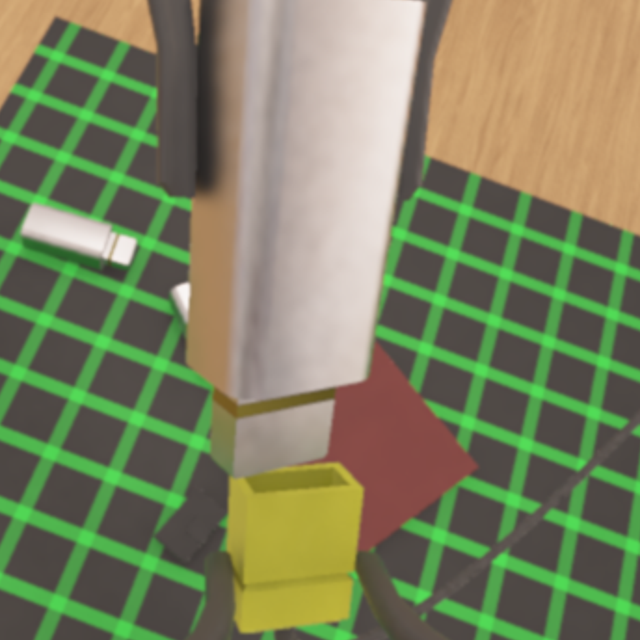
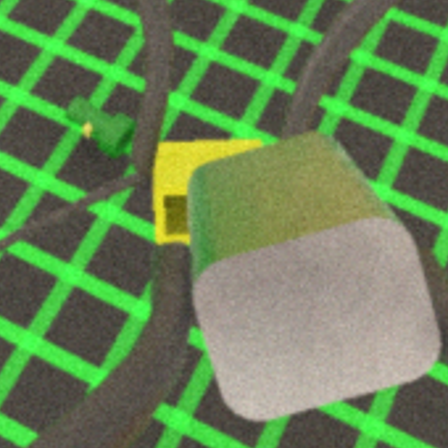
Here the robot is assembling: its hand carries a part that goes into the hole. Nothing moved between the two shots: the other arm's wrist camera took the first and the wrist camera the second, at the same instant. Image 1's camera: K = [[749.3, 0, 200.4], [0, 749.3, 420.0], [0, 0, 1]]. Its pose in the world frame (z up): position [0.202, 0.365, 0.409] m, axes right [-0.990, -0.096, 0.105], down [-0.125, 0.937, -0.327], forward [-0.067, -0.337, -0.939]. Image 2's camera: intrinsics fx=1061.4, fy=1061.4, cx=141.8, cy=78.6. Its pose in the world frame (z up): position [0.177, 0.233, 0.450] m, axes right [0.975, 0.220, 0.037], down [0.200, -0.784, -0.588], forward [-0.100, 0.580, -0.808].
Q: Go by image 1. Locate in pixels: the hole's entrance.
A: [295, 479]
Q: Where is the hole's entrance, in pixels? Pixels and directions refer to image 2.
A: [213, 213]
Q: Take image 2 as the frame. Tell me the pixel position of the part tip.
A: [265, 181]
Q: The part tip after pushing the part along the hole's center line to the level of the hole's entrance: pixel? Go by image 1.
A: [265, 507]
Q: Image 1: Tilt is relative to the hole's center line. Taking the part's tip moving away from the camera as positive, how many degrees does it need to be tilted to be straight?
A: -5°
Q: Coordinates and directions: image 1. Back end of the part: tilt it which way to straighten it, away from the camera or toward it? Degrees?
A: Away from the camera, 5°
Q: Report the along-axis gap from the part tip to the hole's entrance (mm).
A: 9.0 mm
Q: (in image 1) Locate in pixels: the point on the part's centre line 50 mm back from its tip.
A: [299, 128]
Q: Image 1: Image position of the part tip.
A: [268, 458]
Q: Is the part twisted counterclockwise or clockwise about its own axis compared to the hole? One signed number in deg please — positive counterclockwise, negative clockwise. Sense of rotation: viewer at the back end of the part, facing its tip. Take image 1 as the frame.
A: +15
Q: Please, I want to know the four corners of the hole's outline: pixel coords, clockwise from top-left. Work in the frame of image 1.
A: [241, 474], [333, 467], [350, 485], [254, 493]
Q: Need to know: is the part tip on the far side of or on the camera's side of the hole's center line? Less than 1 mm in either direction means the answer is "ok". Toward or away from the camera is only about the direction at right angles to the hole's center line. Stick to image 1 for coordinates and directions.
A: camera's side
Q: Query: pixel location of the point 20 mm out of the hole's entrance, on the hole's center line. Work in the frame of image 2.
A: [218, 257]
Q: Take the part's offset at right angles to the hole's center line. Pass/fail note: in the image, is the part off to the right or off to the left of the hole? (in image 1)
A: Off to the left
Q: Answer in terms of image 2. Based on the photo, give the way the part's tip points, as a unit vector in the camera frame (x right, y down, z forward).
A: [0.03, -0.14, 0.99]
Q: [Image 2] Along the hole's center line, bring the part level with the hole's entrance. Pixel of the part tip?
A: [260, 164]
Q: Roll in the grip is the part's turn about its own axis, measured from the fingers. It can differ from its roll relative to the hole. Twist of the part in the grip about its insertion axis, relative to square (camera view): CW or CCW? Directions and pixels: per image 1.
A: CCW
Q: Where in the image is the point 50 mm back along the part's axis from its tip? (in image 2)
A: [300, 276]
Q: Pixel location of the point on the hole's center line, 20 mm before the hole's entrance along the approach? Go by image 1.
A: [304, 373]
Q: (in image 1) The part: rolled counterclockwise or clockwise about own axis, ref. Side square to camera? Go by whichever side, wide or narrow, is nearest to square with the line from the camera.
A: counterclockwise
